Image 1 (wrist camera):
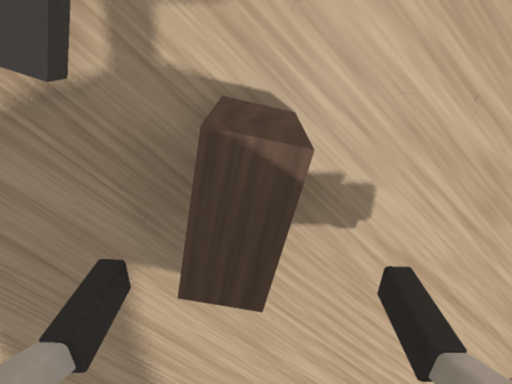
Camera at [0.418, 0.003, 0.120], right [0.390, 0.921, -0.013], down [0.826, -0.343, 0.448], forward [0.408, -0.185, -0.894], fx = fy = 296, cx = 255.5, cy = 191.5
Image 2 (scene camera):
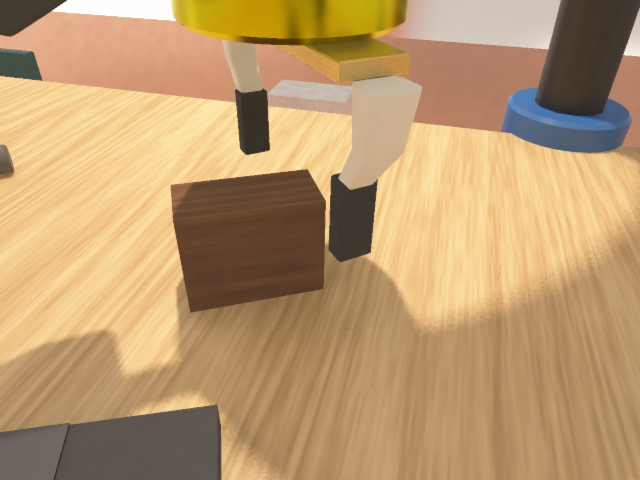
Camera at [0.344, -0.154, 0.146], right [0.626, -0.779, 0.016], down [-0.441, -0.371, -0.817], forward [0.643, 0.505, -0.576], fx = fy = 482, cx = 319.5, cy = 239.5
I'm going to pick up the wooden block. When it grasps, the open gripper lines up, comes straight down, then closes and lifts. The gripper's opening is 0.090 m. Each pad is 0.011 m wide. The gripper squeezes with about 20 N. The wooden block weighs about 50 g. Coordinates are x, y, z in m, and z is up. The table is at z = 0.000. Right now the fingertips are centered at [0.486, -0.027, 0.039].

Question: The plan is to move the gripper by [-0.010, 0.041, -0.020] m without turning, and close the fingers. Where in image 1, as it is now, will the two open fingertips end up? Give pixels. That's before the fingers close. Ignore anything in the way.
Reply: [225, 187] and [462, 192]

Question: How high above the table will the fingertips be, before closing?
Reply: 0.018 m

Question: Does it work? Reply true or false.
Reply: false

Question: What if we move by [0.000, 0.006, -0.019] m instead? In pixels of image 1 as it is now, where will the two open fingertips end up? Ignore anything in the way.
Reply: [158, 238] and [377, 244]

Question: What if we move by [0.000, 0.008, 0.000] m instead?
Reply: [147, 267] and [402, 274]
